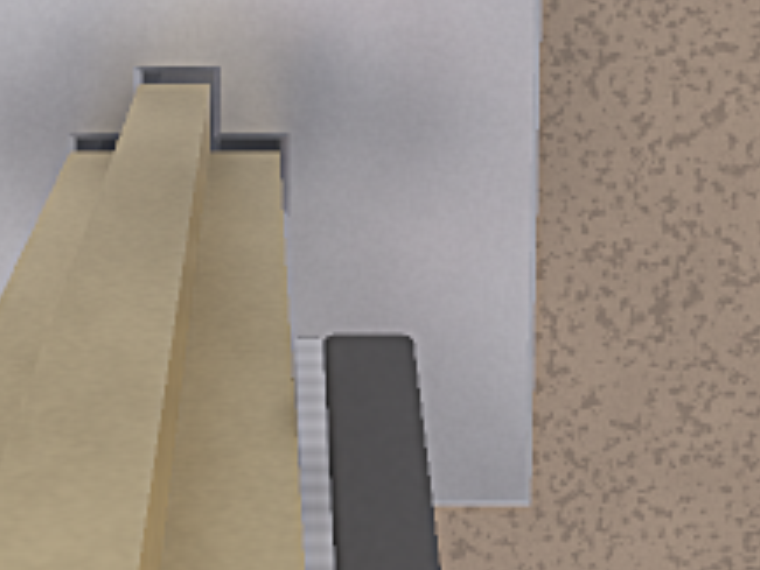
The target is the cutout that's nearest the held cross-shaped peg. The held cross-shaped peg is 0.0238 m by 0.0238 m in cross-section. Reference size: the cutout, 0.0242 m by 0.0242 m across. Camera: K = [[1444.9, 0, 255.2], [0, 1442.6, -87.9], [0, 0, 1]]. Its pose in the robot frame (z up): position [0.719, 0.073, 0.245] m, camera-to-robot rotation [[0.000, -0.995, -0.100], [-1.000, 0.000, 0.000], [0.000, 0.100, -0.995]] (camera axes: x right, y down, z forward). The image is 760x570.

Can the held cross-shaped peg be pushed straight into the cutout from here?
Yes. It's lined up and straight, so guide it straight in.
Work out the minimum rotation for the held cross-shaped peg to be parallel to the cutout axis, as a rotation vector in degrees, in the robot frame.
[0, 0, 0]
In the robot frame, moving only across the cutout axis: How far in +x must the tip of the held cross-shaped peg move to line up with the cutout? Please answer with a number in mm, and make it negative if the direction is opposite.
0.2
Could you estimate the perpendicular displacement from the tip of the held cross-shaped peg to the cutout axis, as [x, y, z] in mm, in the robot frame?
[0.2, -0.1, 0.0]
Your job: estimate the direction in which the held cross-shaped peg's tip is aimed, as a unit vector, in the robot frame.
[0.00, 0.00, -1.00]
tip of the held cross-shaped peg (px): (174, 185)
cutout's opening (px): (177, 175)
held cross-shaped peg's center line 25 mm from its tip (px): (160, 259)
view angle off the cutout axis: 16°
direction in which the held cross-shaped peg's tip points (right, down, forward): [0.00, -0.10, 0.99]
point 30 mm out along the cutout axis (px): (160, 262)
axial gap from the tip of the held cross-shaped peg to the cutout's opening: 3.7 mm
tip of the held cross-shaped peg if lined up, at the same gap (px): (175, 184)
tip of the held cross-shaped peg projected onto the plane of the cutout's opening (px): (176, 176)
